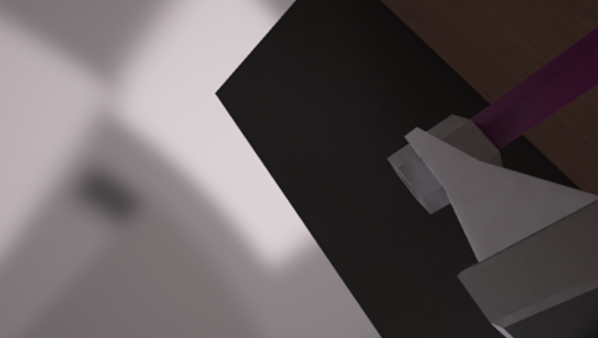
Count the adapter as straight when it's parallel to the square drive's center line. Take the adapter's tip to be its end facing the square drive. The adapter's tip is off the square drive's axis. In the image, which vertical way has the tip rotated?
Down
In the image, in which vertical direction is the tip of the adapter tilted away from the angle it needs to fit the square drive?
Down
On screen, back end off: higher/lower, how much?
Higher, 3°
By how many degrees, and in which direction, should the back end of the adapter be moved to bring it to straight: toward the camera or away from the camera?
6°, away from the camera
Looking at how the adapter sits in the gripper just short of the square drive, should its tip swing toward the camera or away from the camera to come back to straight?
Its tip should swing 6° toward the camera.
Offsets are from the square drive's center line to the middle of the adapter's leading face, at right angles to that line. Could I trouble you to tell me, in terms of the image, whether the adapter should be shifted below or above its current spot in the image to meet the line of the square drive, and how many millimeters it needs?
Above, 0.8 mm
